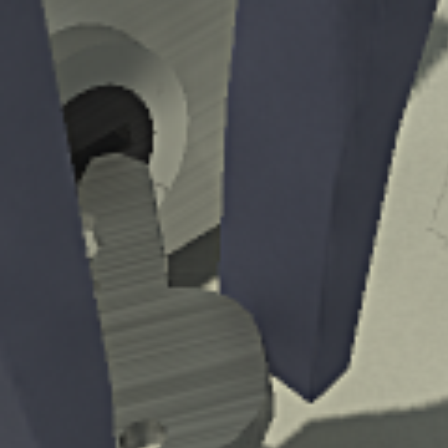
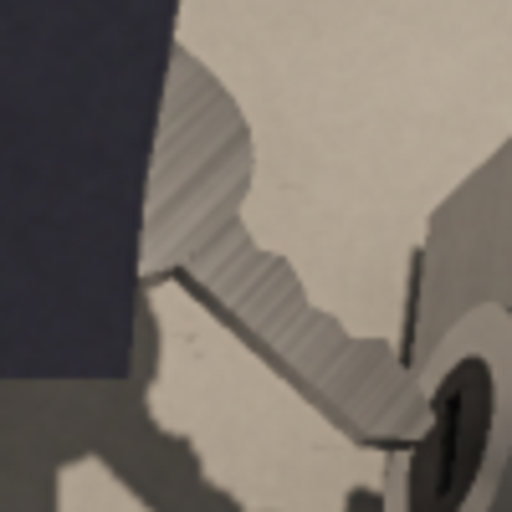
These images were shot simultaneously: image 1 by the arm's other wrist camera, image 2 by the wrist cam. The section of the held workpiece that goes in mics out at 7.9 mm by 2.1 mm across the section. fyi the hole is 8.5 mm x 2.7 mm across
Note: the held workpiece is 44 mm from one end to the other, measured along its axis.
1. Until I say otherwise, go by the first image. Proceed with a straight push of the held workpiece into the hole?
No. Tilt the held workpiece's tail end 25° up in the image and 16° away from the camera, pivoting on its tip. Twist it 3° clockwise, as seen from its tail end. Then push it straight in.
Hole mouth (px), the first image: (94, 154)
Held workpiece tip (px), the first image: (107, 164)
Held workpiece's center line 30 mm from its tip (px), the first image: (137, 375)
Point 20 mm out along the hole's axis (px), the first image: (216, 244)
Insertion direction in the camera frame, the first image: [-0.58, -0.56, 0.59]
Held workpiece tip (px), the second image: (421, 436)
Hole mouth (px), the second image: (449, 445)
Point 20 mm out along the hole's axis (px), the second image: (199, 369)
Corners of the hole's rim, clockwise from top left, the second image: (446, 400), (462, 387), (451, 490), (435, 502)
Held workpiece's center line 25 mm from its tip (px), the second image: (173, 210)
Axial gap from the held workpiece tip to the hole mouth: 2.2 mm
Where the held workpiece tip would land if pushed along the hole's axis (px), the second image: (449, 444)
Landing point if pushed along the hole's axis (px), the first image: (94, 154)
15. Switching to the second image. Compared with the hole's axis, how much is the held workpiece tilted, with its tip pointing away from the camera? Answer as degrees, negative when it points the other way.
-16
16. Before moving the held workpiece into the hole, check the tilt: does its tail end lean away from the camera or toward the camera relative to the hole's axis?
Away
